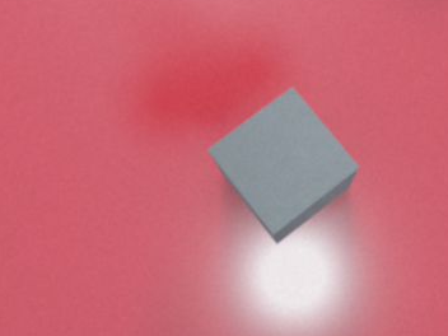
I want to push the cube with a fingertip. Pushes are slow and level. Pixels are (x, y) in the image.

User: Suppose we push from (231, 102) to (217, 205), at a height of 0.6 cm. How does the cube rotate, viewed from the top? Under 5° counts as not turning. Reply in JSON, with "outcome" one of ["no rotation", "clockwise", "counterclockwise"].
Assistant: {"outcome": "counterclockwise"}
